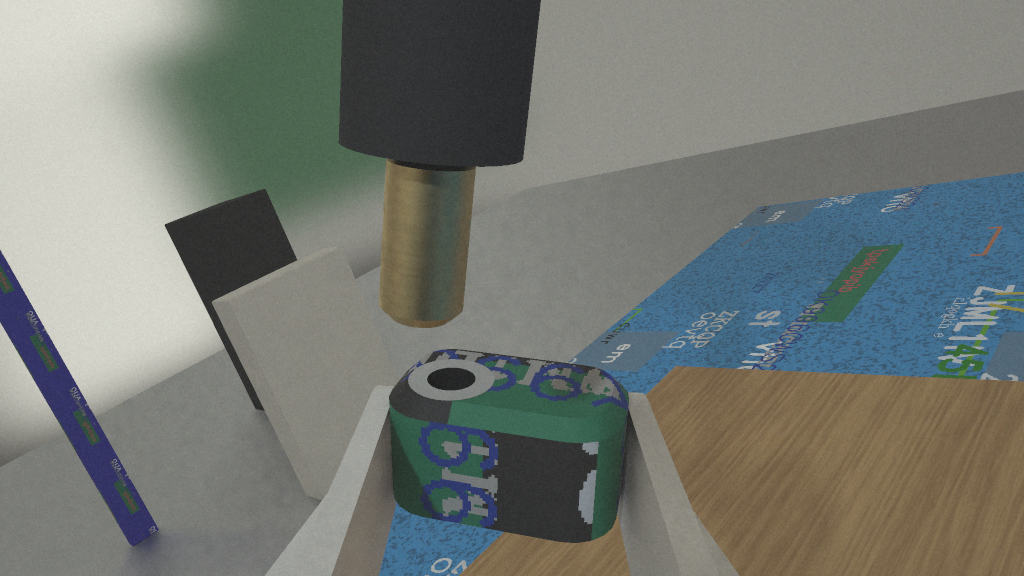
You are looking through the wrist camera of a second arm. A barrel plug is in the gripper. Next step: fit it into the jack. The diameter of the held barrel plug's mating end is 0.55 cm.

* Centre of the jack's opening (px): [451, 378]
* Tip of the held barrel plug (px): [420, 316]
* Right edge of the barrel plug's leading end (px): [449, 318]
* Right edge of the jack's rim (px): [475, 378]
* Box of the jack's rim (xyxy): [427, 367, 475, 390]
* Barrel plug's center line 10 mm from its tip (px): [431, 165]
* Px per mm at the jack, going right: 8.0
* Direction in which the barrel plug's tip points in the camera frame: [-0.11, 0.94, 0.32]
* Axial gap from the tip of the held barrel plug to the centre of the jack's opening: 24.7 mm

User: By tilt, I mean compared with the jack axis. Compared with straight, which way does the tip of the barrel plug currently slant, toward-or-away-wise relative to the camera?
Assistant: Toward the camera

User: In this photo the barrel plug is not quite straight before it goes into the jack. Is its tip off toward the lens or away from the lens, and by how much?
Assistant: Toward the lens, 2°

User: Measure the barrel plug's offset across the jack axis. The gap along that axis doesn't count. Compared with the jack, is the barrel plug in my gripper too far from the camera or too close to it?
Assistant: It's too close to the camera.

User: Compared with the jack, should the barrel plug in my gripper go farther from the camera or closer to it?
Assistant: It should go farther from the camera.

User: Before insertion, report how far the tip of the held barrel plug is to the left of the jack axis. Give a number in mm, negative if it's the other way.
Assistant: 2.6

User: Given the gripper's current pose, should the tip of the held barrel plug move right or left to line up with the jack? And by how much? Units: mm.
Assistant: 2.6 mm right

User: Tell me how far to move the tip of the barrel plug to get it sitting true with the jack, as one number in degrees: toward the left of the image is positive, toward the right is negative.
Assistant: -5°

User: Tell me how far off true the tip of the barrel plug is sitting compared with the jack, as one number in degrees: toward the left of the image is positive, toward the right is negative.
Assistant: 5°
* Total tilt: 6 deg
